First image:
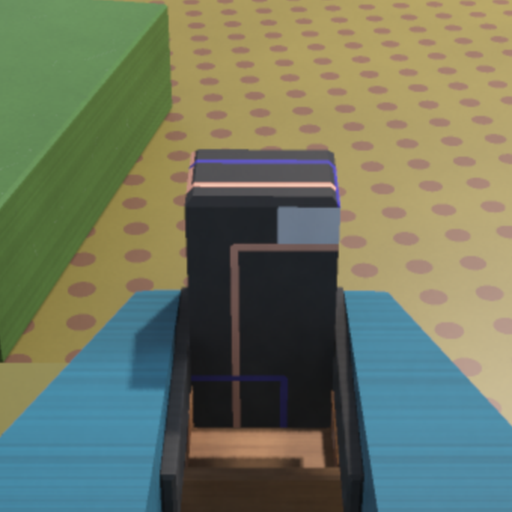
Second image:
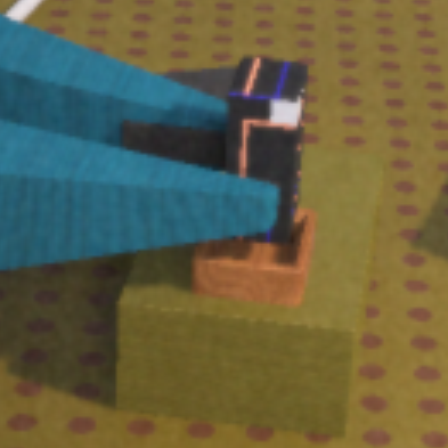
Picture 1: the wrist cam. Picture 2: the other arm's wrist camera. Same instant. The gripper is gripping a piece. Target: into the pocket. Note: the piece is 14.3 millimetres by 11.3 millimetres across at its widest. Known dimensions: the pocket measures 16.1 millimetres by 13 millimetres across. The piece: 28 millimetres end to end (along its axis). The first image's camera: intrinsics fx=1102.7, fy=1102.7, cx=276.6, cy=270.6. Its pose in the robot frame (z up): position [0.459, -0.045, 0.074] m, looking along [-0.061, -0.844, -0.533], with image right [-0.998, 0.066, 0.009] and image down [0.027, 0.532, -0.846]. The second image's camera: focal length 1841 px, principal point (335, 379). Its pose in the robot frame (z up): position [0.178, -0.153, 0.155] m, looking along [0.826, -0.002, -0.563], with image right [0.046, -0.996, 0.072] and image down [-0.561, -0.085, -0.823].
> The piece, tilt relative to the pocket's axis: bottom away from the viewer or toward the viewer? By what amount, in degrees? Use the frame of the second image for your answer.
0°
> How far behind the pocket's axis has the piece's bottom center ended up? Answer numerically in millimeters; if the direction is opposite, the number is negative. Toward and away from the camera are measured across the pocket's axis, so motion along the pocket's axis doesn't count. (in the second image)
0
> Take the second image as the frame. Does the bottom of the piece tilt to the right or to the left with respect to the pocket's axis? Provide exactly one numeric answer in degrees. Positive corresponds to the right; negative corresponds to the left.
0
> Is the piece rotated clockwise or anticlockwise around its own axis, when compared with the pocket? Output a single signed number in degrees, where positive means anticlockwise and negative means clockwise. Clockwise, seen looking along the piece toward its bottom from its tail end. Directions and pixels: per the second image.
0
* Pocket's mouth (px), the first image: (261, 417)
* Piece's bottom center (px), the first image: (262, 399)
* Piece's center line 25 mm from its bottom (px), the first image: (262, 196)
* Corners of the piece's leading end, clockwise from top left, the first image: (205, 371), (319, 372), (322, 428), (201, 428)
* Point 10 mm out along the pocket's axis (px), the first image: (261, 343)
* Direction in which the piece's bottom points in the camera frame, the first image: [-0.01, 0.85, 0.53]
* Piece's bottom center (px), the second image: (260, 223)
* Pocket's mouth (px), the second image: (256, 233)
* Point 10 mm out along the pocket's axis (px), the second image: (258, 181)
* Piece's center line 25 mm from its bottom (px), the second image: (268, 90)
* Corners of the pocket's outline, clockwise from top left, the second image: (225, 206), (299, 214), (287, 260), (211, 252)
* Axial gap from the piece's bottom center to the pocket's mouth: 2 mm
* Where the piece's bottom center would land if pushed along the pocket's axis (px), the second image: (260, 233)
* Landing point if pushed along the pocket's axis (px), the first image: (262, 413)
